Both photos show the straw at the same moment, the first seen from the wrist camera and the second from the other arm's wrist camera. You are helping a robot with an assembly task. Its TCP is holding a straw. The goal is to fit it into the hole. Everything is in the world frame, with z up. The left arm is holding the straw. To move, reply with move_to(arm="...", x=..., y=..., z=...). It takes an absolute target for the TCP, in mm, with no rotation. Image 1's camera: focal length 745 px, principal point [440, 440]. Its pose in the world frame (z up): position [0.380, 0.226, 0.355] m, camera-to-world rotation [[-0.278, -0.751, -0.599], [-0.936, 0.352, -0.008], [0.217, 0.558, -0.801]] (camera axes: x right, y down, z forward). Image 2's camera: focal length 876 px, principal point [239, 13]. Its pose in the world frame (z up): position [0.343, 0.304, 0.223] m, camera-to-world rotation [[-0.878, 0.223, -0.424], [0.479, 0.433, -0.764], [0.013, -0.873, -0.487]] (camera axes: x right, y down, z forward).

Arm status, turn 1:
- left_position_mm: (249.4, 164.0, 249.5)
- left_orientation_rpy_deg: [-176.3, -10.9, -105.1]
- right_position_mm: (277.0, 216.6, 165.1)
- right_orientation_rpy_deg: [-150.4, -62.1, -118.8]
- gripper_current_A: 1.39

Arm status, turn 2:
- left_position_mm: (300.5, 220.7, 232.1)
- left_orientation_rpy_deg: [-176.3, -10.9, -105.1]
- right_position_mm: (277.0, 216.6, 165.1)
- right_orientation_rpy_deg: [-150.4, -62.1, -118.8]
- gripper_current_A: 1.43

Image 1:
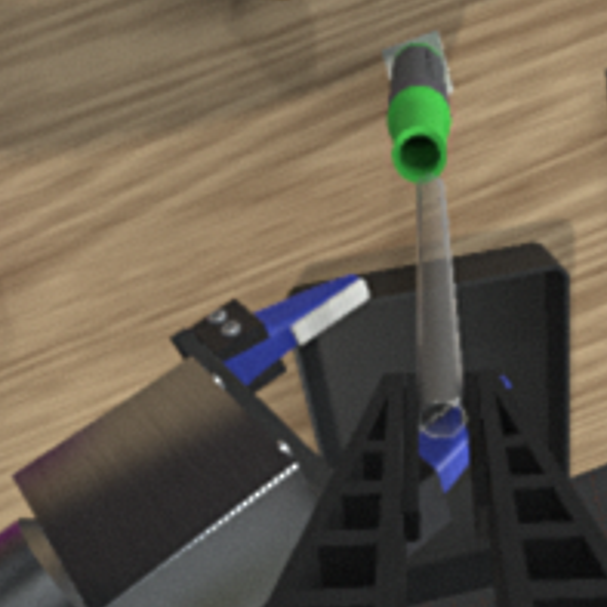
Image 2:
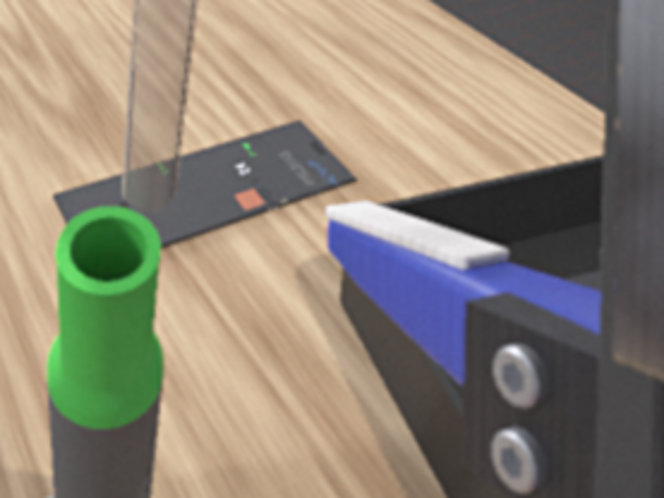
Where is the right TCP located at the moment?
(277.0, 216.6, 165.1)

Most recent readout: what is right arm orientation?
[-150.4, -62.1, -118.8]

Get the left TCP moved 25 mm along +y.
move_to(arm="left", x=300.5, y=245.7, z=232.1)
